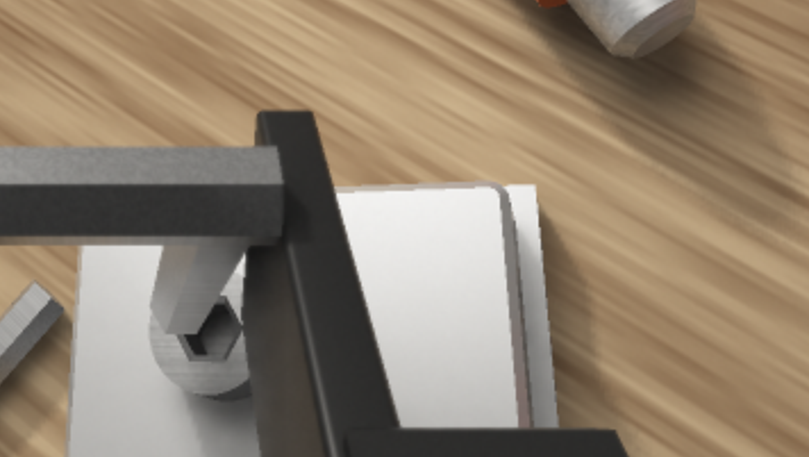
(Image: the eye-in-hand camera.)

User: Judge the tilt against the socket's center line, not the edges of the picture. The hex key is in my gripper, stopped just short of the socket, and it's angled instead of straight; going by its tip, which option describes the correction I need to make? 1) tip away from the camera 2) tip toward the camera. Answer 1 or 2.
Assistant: 2
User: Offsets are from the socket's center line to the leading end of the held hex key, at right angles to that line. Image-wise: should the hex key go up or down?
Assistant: Down
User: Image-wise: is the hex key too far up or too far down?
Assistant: Too far up
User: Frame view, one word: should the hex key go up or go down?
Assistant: down
